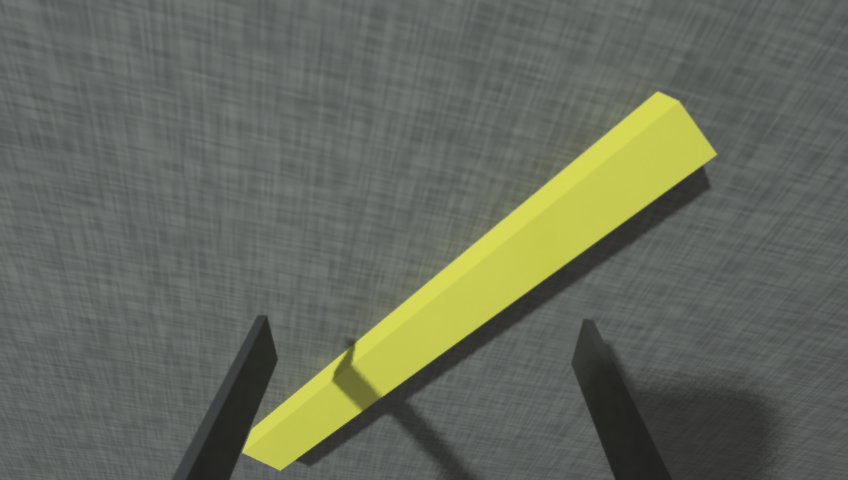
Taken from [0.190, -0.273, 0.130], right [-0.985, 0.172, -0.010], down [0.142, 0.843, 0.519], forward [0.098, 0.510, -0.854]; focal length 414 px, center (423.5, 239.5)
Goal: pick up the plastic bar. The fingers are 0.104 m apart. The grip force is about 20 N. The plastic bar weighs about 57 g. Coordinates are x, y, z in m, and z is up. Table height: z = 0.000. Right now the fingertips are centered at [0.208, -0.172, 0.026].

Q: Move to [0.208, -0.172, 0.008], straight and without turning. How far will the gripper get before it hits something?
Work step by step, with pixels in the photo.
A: Path of the gripper's tip: [424, 338] to [425, 304]
Height above the table: 0.026 m to 0.008 m
Nothing is in the way.
Answer: All the way

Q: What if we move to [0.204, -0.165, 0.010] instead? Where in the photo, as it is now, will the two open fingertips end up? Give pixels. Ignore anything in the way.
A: [305, 318] and [575, 321]

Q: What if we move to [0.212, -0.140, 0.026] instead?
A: [295, 395] and [566, 399]

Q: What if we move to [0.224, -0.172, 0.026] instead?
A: [230, 342] and [529, 346]

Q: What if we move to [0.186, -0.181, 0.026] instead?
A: [328, 307] and [647, 311]
